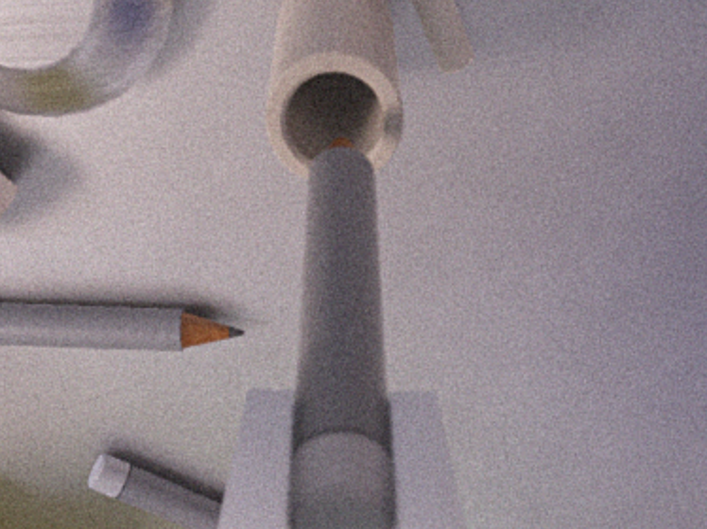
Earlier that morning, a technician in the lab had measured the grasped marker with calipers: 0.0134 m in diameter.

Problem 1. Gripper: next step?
It's lined up and straight, so push it straight in.
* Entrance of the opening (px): (334, 122)
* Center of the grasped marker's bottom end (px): (341, 135)
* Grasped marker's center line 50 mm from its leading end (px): (341, 262)
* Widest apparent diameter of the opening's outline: 99 px
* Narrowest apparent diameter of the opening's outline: 95 px
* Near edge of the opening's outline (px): (334, 73)
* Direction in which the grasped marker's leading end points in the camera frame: [0.01, -0.67, 0.74]
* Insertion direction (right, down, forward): [0.00, -0.67, 0.74]
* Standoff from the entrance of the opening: 1 mm
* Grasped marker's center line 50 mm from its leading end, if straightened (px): (342, 262)
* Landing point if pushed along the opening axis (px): (341, 133)
